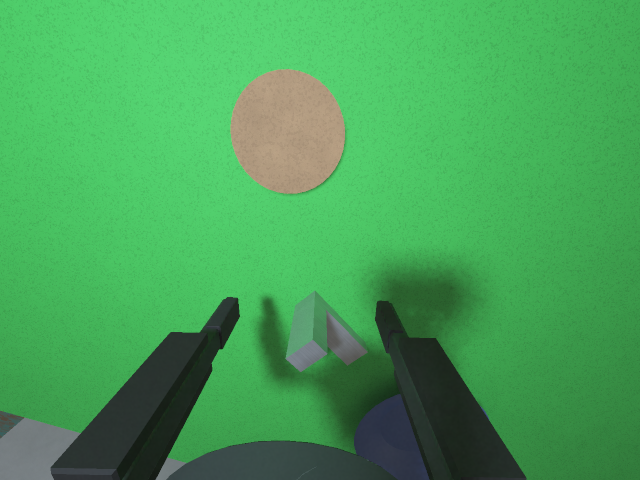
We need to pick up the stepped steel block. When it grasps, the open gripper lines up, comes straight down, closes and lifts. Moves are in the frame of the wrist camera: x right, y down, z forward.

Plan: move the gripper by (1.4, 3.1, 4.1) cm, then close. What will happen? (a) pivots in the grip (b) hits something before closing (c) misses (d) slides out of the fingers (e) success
e

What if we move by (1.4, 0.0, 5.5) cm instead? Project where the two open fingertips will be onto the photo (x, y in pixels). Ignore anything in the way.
(272, 291) and (377, 294)

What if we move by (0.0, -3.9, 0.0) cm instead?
(239, 255) and (375, 258)
